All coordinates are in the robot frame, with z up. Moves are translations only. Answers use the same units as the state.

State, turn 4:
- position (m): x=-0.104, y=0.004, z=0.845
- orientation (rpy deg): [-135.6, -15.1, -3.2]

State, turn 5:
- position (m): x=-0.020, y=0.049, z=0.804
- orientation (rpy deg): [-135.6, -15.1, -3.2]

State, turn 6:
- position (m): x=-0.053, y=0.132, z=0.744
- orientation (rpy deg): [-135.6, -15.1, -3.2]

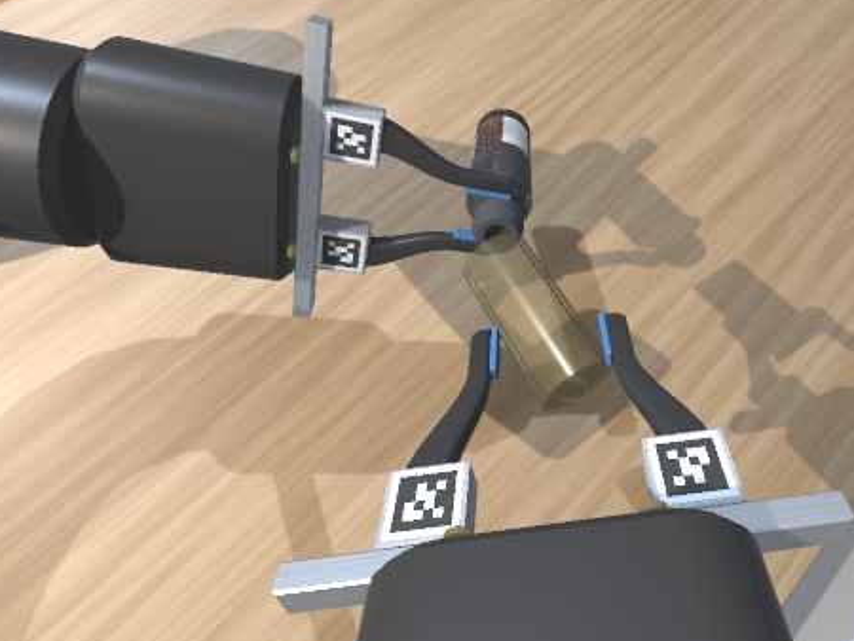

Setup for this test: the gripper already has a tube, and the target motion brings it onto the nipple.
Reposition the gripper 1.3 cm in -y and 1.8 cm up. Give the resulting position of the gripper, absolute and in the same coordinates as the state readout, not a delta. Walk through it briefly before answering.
Now at x=-0.053, y=0.132, z=0.744
Move by x=0.000, y=-0.013, z=0.018
x: -0.053 + 0.000 = -0.053
y: 0.132 - 0.013 = 0.119
z: 0.744 + 0.018 = 0.762
Final answer: x=-0.053, y=0.119, z=0.762

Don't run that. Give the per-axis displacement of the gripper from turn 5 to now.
x=-0.033, y=0.083, z=-0.060

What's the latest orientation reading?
[-135.6, -15.1, -3.2]
